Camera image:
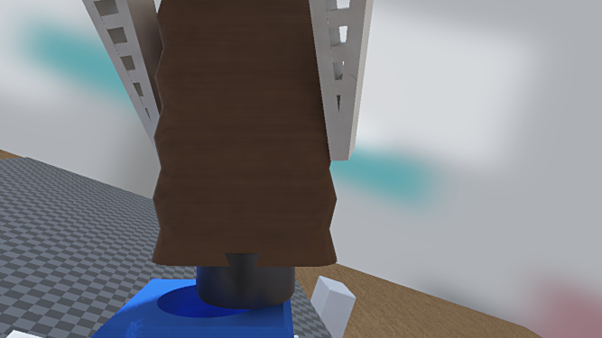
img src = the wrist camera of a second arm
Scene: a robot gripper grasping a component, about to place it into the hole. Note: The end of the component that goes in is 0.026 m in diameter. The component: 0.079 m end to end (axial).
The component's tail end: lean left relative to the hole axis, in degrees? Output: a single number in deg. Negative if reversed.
-0.2
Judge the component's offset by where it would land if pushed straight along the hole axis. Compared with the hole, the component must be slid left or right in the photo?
Left
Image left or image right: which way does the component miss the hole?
Image right
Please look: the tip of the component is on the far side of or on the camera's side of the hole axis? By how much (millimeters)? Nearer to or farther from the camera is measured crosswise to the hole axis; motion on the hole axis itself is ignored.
2.5 mm to the camera's side
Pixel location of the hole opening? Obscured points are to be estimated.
(211, 298)
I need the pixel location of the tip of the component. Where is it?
(245, 292)
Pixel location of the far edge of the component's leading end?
(244, 279)
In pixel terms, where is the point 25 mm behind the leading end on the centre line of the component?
(246, 197)
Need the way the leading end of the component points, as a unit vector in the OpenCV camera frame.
[0.00, 1.00, -0.05]
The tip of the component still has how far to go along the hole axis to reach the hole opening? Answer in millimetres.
1.9 mm
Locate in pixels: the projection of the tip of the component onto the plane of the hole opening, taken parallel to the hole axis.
(245, 300)
